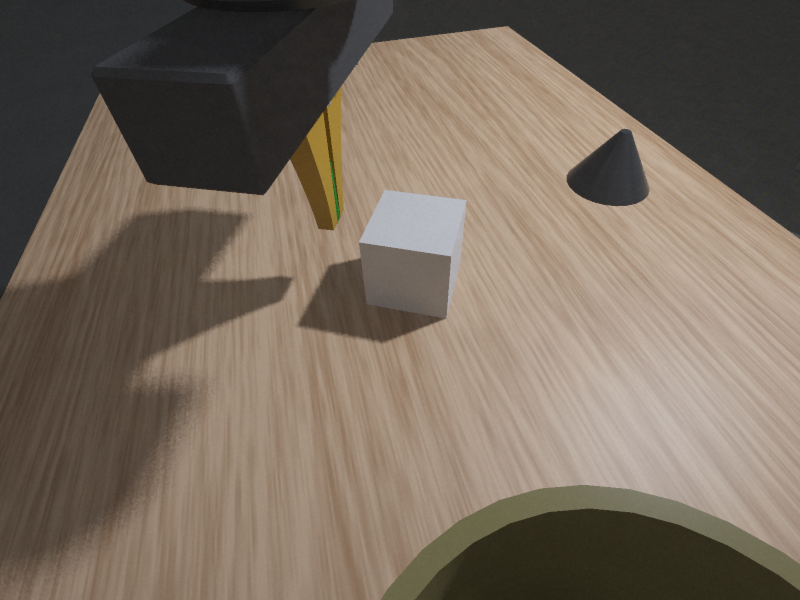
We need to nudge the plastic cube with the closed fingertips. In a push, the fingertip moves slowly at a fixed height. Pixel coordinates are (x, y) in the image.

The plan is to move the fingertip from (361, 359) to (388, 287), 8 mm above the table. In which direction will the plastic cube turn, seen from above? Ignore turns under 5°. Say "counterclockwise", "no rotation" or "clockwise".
clockwise
